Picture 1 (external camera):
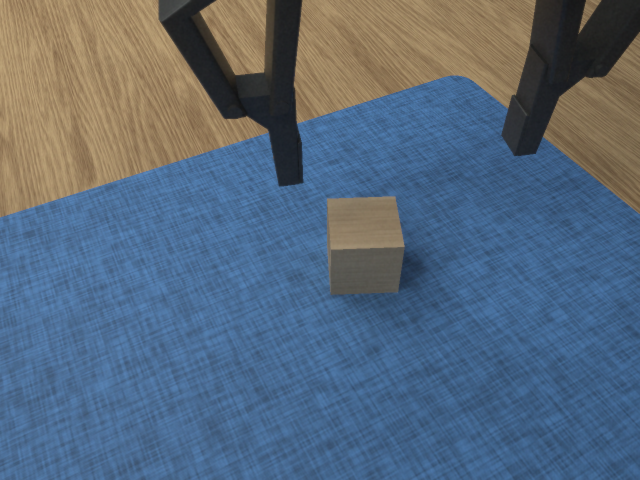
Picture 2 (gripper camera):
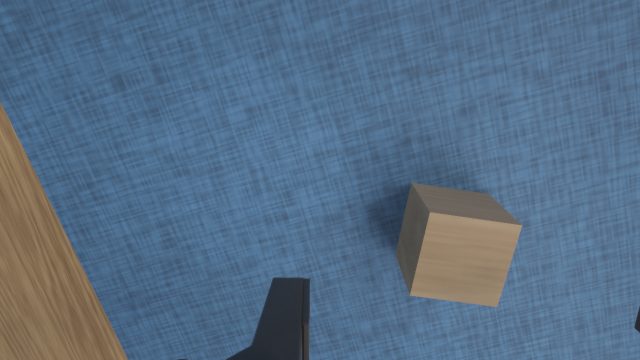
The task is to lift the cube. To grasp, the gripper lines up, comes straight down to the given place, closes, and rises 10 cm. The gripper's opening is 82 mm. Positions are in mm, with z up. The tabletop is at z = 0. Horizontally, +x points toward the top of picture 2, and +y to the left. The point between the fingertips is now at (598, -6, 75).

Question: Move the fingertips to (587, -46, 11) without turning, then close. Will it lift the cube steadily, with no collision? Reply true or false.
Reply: false

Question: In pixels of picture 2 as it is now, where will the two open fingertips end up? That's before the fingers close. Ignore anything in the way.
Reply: (415, 235) and (627, 237)
